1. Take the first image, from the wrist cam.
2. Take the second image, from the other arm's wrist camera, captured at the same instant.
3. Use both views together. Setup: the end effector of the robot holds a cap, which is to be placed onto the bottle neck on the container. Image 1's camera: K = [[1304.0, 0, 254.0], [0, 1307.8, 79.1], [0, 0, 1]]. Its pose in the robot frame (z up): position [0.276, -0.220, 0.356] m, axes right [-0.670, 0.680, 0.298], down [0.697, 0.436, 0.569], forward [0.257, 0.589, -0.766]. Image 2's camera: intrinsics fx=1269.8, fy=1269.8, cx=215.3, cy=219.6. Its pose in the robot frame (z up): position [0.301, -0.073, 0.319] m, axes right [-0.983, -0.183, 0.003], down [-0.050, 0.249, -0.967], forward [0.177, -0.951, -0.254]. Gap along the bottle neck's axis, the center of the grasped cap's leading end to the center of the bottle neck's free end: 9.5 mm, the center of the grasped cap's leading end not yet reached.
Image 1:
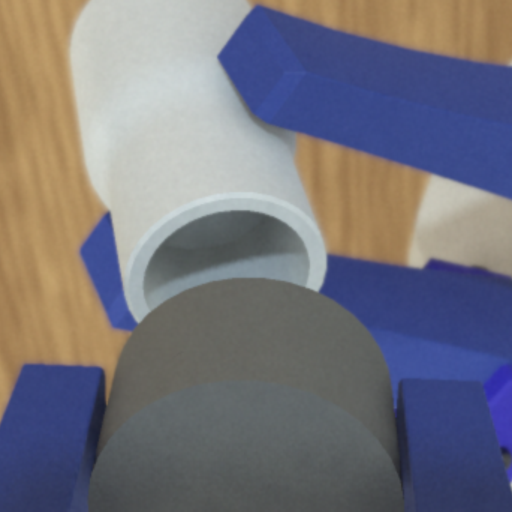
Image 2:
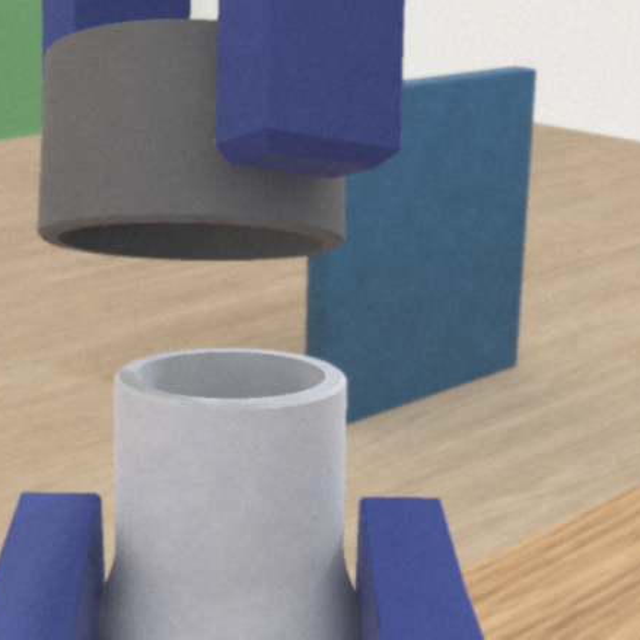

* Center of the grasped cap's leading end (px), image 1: (252, 396)
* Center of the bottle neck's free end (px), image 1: (227, 277)
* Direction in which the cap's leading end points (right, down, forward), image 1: [0.03, -0.39, 0.92]
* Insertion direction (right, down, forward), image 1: [-0.19, -0.52, 0.83]
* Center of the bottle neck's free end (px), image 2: (230, 373)
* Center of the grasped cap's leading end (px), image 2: (191, 242)
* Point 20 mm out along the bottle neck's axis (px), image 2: (231, 85)
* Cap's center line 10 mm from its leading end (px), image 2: (194, 98)
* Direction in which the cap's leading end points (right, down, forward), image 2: [-0.02, 0.99, -0.15]
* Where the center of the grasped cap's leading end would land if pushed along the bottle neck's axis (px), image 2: (190, 380)
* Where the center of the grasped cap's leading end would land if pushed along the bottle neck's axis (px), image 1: (229, 309)
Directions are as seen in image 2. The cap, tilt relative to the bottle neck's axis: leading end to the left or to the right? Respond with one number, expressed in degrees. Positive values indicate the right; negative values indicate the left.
-1
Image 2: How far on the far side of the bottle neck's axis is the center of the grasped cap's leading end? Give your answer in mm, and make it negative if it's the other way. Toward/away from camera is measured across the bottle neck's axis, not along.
-1.9
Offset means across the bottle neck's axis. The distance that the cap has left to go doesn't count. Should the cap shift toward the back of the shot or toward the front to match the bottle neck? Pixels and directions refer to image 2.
Toward the back
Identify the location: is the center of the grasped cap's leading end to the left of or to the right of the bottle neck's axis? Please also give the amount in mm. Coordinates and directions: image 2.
Left, 2.7 mm
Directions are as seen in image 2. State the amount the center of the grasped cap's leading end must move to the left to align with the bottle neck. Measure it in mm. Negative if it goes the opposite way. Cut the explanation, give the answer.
-2.7
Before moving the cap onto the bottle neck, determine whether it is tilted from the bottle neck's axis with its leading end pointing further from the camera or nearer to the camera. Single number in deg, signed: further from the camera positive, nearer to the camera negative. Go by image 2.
-16
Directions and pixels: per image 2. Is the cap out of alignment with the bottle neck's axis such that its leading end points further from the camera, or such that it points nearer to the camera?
Nearer
